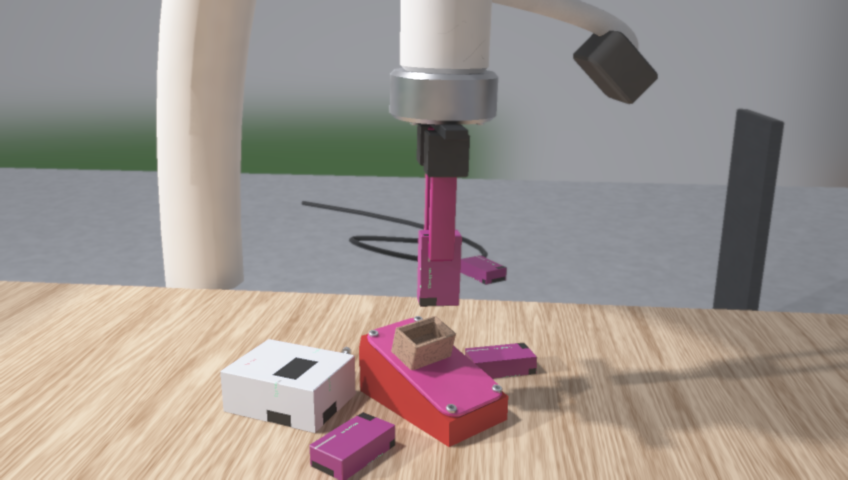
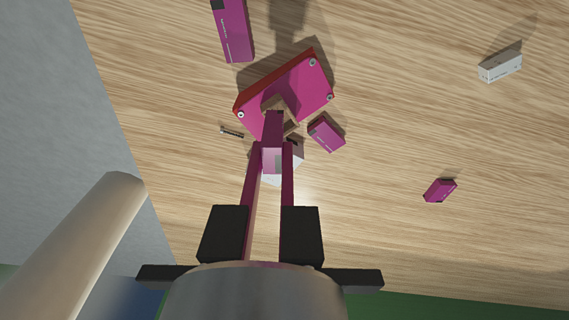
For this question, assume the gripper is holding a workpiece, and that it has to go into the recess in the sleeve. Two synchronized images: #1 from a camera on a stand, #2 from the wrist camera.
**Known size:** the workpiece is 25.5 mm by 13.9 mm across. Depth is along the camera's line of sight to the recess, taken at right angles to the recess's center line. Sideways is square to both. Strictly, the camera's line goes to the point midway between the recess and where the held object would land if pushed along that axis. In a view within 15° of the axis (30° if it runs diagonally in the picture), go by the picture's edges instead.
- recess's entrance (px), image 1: (426, 330)
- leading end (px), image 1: (437, 302)
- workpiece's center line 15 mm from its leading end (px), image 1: (438, 280)
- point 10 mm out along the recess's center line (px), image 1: (429, 318)
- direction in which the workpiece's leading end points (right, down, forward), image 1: [-0.02, 0.96, 0.29]
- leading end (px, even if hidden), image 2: (275, 123)
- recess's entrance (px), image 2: (281, 120)
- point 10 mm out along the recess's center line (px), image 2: (283, 124)
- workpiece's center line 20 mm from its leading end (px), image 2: (274, 137)
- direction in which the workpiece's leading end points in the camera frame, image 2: [0.02, -0.68, 0.73]
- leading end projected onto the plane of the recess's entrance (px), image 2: (272, 115)
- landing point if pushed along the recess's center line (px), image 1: (433, 323)

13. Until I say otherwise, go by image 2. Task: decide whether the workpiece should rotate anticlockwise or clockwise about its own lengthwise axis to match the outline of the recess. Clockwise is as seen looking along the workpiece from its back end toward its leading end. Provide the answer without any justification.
anticlockwise

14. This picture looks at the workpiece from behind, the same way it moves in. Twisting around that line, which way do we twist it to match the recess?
Counterclockwise.

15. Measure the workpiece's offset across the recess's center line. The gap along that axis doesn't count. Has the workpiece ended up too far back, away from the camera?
No

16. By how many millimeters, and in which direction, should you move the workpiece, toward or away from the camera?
8.2 mm away from the camera

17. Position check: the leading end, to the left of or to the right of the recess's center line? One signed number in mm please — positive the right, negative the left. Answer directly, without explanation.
-6.2

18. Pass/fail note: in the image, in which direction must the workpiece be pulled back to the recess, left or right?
Right

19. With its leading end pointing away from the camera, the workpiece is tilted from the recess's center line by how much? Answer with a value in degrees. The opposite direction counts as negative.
-3

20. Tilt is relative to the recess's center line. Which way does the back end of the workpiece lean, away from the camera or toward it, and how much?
Away from the camera, 3 degrees.

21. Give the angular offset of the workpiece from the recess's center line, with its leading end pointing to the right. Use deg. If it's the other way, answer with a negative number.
14

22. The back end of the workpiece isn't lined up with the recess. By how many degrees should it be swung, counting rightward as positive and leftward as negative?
+14°

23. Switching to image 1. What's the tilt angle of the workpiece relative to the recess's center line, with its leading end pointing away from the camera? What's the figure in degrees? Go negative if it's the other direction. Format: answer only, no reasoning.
-10

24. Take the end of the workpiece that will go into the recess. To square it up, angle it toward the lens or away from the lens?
Away from the lens
